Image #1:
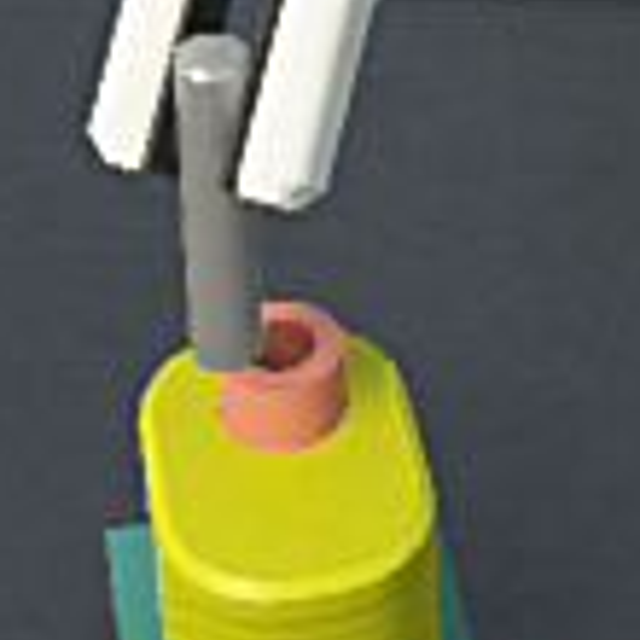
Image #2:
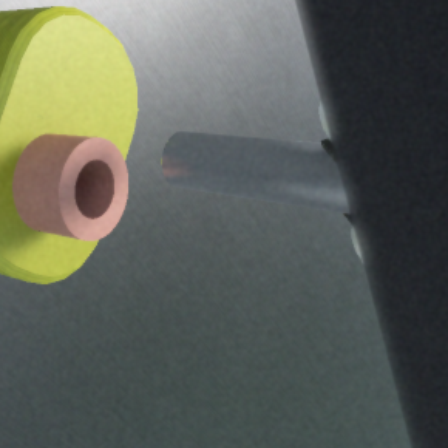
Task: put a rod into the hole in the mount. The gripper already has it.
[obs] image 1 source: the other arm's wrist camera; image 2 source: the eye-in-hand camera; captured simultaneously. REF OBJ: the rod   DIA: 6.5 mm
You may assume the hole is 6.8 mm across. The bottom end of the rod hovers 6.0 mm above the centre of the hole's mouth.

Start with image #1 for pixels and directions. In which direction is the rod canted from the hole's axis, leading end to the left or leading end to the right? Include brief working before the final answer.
Leading end at (227, 351)
30 mm back along its center line: (212, 72)
If it were straight, that would be at (203, 80)
The difference has a component of 9.8 px to the right
At about 12.01 px/mm, that's 9.8 / 12.01 = 0.8 mm
Its rear end leans asin(0.8 / 30) = 2° that way, so its leading end points to the left
Final answer: left
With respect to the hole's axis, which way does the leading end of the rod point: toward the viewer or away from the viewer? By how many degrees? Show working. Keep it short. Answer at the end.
If it were straight, the rod would be seen about 47° from end-on
It's seen about 49° from end-on
Its rear end leans 49 - 47 = 2° away from the viewer, so its leading end points toward the viewer
Final answer: toward, 2°
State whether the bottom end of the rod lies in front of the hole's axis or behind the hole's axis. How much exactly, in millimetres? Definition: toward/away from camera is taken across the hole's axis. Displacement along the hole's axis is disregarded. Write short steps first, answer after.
Image #1: leading end at (227, 351), hole at (278, 345)
Image #2: leading end at (178, 159), hole at (95, 189)
Let g be the gap along the axis, d the offset away from image #1's camera, and s the offset to the right in image #1
s ≈ -4.6 mm
In image #1 it looks -0.1 mm out along the axis: 0.74 g + 0.68 d + 0.01 s = -0.1
In image #2 it looks -4.7 mm across the axis (down is positive): 0.94 d - 0.34 s = -4.7
Solving: g = 6.1 mm, d = -6.7 mm
Final answer: in front, 6.7 mm
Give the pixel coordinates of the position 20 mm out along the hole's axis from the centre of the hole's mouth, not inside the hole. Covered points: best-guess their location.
(265, 174)
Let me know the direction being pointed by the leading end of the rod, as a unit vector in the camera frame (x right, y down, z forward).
[0.03, 0.88, 0.47]
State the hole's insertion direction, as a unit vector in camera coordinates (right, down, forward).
[0.06, 0.86, 0.50]
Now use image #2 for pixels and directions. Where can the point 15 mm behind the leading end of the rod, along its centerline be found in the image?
(299, 173)
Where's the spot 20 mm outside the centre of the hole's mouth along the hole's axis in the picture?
(253, 211)
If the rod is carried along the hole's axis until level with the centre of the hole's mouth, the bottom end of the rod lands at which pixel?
(136, 155)
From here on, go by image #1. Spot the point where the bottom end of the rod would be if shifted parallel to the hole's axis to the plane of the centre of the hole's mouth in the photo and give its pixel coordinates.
(232, 401)
